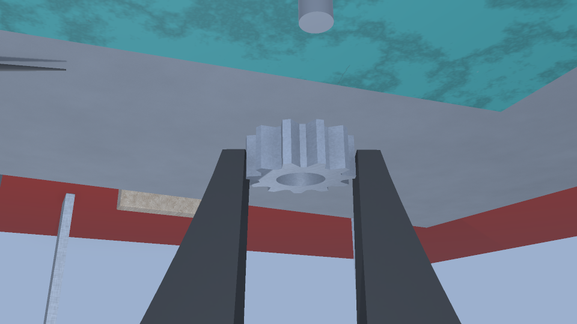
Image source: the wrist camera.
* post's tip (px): [316, 22]
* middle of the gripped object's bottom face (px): [299, 139]
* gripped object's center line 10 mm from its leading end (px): [300, 173]
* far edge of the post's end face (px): [316, 33]
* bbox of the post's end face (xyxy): [298, 11, 333, 33]
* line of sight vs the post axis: 53°
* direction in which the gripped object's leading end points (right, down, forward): [-0.02, -0.95, 0.31]
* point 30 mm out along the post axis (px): [320, 116]
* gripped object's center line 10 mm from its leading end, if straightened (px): [300, 173]
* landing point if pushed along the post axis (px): [297, 38]
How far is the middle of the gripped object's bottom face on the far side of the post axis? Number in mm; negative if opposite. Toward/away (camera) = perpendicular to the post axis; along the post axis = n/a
7.3
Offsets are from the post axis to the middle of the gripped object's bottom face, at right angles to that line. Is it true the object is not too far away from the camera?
No
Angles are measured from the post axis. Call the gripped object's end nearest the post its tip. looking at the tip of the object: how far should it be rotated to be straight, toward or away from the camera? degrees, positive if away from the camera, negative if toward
+2°
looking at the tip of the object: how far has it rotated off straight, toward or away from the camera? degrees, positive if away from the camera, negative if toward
-2°
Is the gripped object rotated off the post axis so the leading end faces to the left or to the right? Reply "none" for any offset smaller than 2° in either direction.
none
